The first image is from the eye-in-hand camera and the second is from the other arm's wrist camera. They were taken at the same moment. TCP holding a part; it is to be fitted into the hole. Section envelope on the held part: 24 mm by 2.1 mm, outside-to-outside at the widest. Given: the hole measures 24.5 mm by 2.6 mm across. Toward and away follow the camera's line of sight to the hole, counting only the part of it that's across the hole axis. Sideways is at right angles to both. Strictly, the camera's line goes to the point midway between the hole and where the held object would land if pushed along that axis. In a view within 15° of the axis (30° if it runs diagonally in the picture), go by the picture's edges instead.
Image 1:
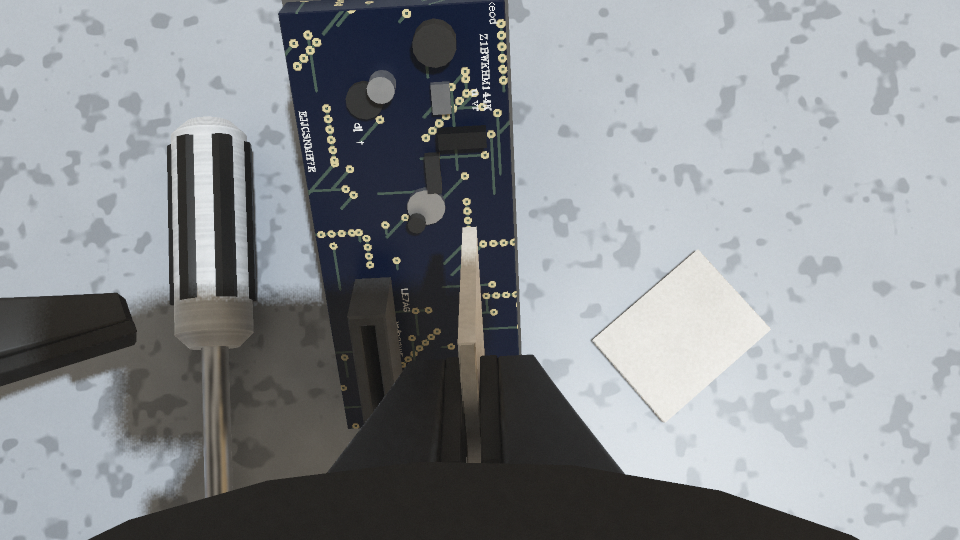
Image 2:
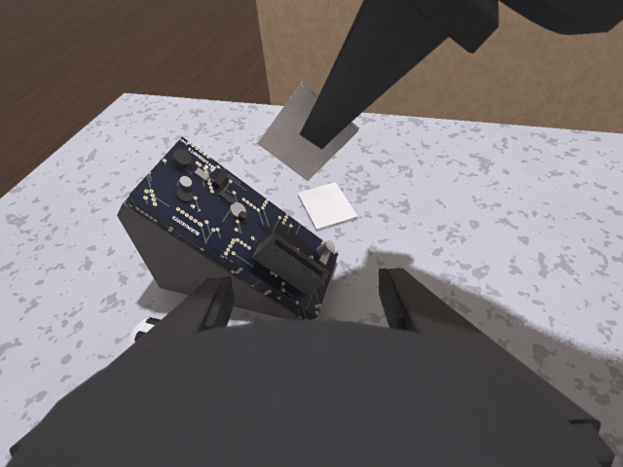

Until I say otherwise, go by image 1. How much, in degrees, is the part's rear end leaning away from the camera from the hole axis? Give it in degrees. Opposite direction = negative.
-2
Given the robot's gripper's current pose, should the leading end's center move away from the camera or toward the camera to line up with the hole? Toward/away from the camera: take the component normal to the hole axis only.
away
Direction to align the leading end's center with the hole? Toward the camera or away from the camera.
away
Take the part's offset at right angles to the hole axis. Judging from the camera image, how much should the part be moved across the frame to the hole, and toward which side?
15.7 mm toward the left
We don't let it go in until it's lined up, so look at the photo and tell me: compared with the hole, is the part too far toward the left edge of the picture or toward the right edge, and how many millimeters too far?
Toward the right edge, 15.7 mm
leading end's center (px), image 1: [474, 295]
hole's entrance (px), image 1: [375, 380]
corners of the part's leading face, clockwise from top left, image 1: [462, 226], [476, 226], [485, 359], [472, 360]
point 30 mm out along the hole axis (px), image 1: [357, 494]
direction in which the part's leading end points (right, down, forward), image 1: [0.00, -0.47, 0.88]
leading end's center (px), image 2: [283, 161]
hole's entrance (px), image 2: [299, 258]
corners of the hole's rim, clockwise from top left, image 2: [276, 238], [324, 272], [322, 277], [274, 243]
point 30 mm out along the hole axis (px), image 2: [346, 226]
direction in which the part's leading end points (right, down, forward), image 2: [-0.53, 0.42, 0.74]
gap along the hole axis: 17.3 mm
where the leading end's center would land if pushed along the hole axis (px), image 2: [262, 184]
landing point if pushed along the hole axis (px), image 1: [473, 243]
